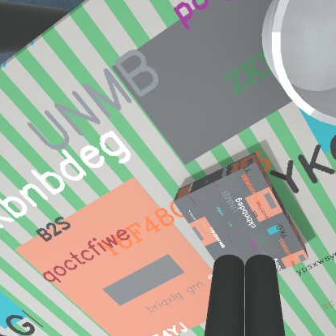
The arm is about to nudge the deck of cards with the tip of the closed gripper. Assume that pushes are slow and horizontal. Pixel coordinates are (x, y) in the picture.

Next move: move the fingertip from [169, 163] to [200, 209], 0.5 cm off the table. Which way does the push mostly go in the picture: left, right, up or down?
down

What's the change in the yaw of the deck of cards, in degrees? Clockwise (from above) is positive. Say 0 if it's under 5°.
-16
